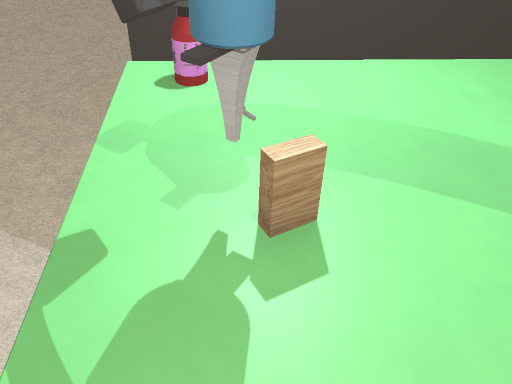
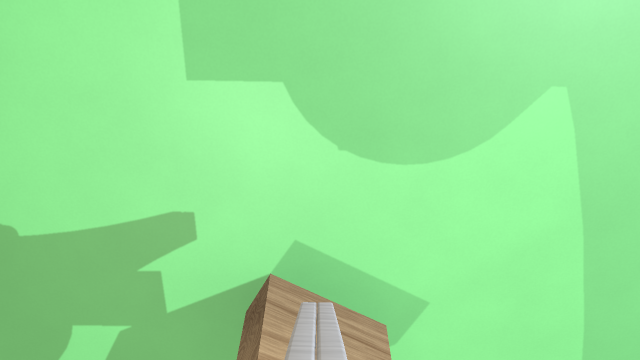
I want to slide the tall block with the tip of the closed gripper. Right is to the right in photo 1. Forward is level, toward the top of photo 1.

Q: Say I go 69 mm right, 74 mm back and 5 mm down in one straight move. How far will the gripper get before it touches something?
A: About 37 mm
